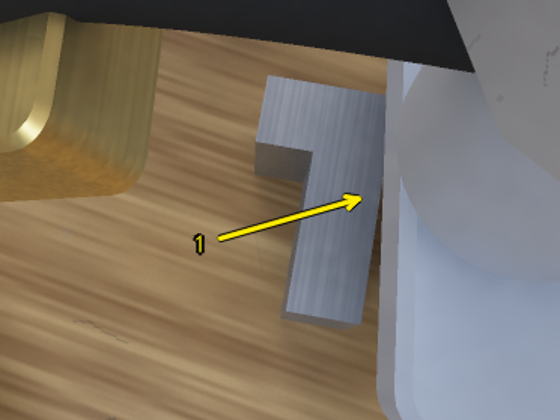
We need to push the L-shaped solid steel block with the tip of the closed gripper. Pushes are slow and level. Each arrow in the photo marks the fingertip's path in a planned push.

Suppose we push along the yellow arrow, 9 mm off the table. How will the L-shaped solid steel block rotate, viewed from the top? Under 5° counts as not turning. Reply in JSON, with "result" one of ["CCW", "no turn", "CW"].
{"result": "CCW"}
